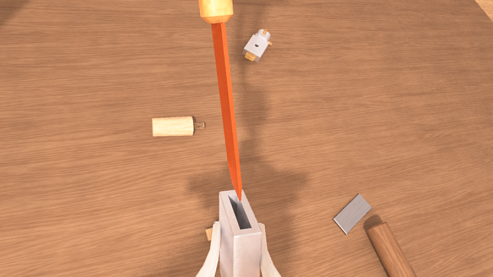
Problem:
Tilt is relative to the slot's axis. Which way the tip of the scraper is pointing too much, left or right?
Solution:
It points too much to the right.

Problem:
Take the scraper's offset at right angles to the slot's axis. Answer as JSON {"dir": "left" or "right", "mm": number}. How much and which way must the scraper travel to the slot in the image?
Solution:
{"dir": "right", "mm": 1}

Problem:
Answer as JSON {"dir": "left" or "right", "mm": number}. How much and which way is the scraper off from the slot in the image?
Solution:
{"dir": "left", "mm": 1}

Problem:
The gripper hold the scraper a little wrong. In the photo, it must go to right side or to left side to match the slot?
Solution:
Right side

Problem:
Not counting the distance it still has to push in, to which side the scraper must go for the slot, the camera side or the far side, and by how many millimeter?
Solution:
To the far side, 2 mm.

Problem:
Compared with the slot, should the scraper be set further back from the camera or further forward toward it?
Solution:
Further back

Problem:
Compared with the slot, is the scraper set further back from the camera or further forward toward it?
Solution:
Further forward
